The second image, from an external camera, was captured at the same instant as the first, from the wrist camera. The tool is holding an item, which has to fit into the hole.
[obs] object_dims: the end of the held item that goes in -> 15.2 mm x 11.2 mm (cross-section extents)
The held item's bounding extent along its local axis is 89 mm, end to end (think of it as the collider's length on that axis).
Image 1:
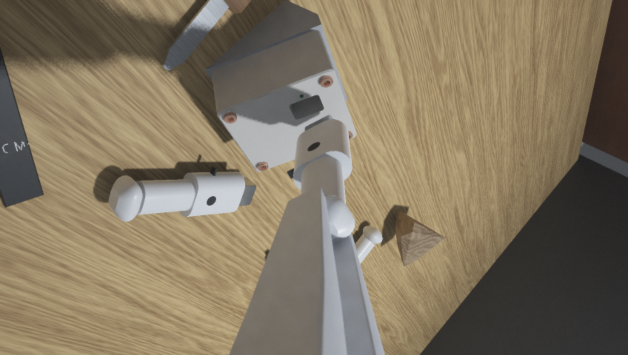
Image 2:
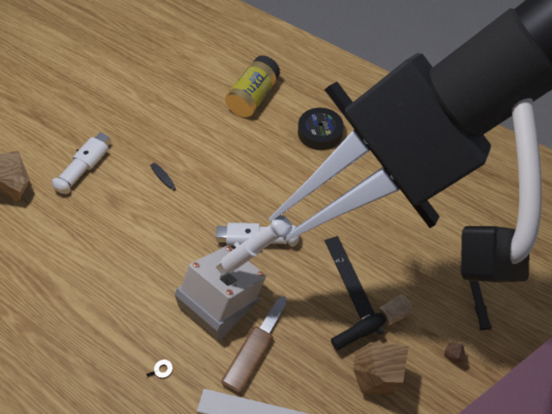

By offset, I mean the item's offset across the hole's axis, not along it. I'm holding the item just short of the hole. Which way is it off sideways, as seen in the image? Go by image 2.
Left.
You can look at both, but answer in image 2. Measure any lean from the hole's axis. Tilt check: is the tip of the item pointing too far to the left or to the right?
left
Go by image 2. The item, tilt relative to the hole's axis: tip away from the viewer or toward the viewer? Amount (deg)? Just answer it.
Away, 7°
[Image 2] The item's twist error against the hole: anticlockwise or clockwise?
The twist error is anticlockwise.
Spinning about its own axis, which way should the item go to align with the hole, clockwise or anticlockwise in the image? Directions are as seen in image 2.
It should go clockwise.
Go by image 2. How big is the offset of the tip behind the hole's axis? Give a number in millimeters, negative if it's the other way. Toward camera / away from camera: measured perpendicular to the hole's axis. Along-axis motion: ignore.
0.6
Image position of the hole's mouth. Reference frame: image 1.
(306, 107)
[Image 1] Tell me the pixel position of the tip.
(322, 128)
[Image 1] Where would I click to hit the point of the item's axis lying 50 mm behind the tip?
(322, 177)
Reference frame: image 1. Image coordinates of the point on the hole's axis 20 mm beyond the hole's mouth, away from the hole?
(315, 136)
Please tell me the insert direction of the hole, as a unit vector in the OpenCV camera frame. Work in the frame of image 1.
[-0.21, -0.78, 0.59]
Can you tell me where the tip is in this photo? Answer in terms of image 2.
(222, 268)
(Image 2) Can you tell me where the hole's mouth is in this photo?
(228, 279)
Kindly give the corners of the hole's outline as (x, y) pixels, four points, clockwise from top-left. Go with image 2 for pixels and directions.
(218, 278), (229, 273), (238, 280), (228, 286)
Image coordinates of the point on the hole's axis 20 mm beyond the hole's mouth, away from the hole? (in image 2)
(234, 264)
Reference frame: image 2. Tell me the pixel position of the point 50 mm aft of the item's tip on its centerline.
(257, 243)
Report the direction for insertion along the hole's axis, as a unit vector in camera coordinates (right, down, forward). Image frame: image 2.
[-0.34, 0.80, 0.50]
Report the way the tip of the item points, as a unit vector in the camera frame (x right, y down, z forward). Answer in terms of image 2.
[-0.68, 0.50, 0.53]
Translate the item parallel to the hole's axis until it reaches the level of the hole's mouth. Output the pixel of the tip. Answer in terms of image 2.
(219, 275)
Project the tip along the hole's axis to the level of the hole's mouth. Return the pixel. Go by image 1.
(318, 115)
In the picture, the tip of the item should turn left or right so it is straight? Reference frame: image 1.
left
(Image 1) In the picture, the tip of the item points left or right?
right
